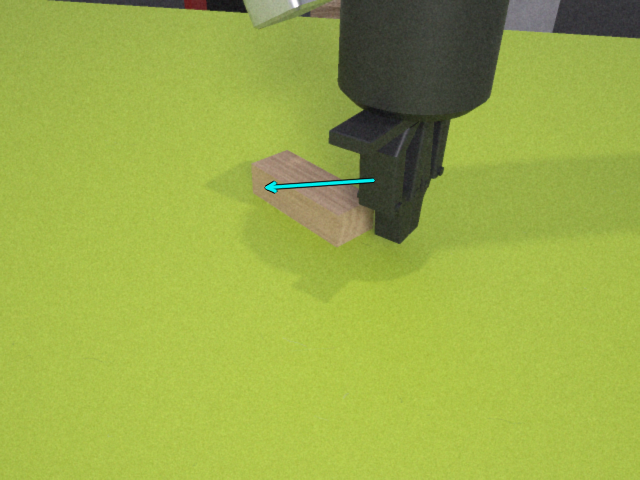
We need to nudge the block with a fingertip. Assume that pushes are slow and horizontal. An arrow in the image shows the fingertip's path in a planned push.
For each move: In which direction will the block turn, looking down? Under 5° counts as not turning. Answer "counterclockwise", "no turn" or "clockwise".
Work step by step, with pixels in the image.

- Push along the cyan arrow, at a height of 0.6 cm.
Center of mass: (310, 195)
Path: (373, 180) to (267, 187)
Looking along the push, its line passes 1.5 cm right of the center of mass.
Pushing on the right turns it counterclockwise.
Answer: counterclockwise
